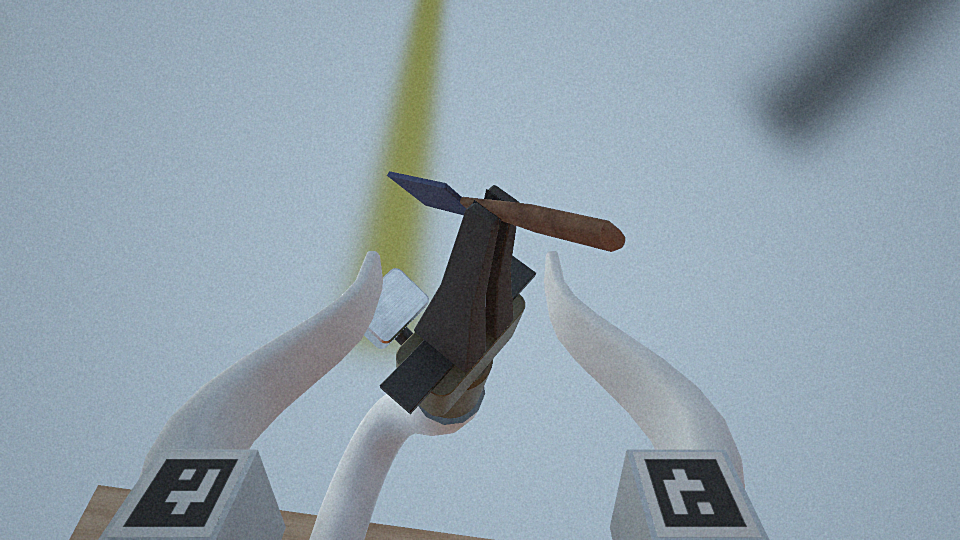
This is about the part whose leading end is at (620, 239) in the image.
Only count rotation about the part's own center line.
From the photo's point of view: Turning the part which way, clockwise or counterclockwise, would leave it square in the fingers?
Clockwise
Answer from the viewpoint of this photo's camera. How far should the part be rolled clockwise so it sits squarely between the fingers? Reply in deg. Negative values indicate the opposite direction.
+27
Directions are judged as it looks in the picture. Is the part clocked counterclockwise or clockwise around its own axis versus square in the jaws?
Counterclockwise
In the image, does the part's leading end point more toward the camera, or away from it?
Toward
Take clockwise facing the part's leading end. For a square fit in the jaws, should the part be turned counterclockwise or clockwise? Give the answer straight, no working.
Clockwise
